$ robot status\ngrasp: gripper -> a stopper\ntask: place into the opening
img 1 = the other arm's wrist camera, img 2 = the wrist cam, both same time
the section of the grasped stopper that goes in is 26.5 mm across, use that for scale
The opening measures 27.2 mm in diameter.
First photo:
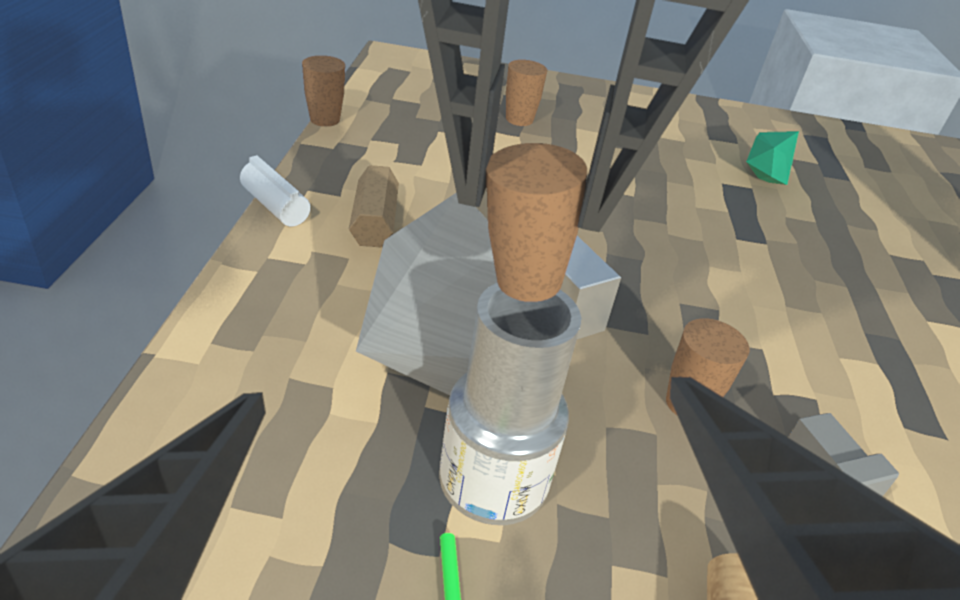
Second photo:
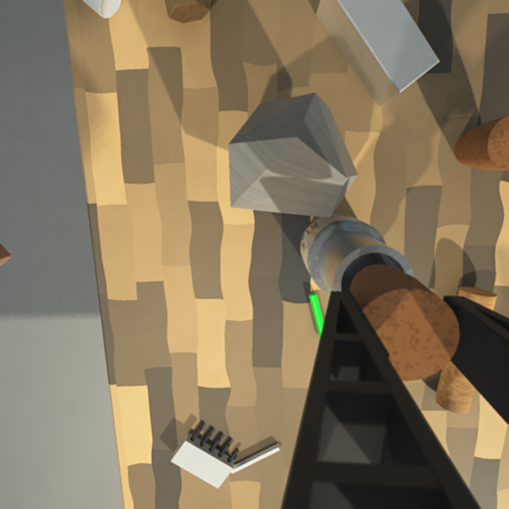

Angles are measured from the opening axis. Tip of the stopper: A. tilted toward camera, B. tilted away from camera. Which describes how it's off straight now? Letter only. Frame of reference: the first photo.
B
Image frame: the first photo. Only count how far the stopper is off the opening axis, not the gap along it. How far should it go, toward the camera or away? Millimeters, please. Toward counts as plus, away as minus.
+1 mm
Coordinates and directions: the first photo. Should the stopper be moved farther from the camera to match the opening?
No
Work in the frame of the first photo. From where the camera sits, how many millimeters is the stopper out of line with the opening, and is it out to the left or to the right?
2 mm, to the left
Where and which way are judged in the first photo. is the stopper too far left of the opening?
yes
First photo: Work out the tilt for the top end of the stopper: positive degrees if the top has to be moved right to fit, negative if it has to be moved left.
+6°
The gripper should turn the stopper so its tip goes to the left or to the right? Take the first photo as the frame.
So the tip goes to the left.
